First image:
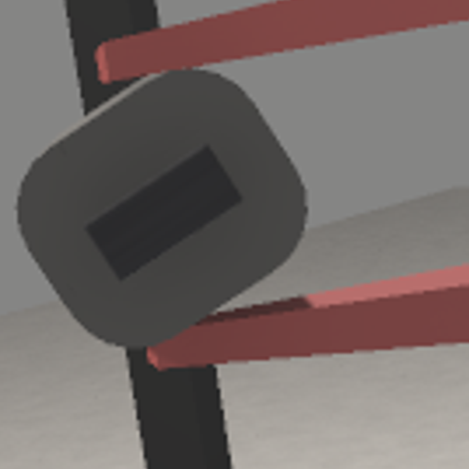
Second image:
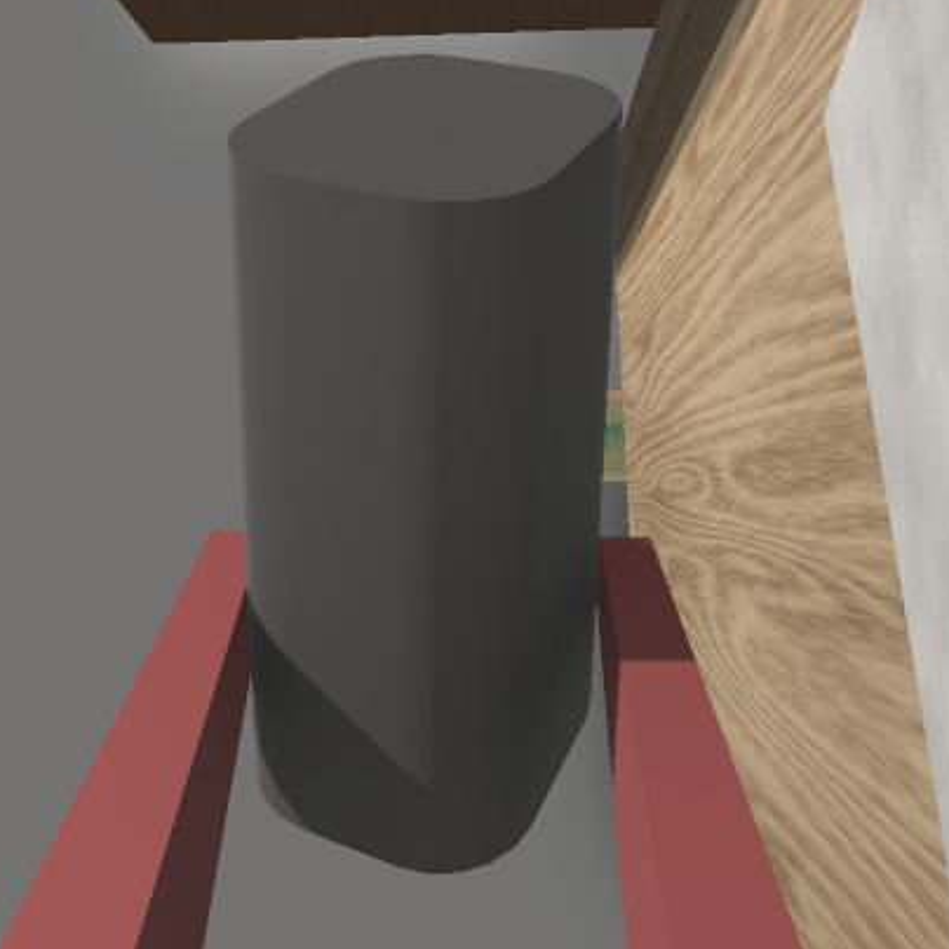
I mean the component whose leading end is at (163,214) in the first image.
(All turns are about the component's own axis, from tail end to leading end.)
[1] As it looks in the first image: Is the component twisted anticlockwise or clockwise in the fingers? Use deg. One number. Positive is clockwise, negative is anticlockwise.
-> -24
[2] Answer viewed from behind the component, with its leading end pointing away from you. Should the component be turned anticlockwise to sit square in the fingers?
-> Yes
